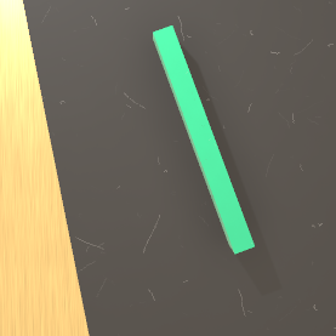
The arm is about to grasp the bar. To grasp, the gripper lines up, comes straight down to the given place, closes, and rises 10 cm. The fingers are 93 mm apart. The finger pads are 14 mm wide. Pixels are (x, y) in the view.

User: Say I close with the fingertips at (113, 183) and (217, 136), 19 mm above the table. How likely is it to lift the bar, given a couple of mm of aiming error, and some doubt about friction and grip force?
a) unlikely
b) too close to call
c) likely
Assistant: b
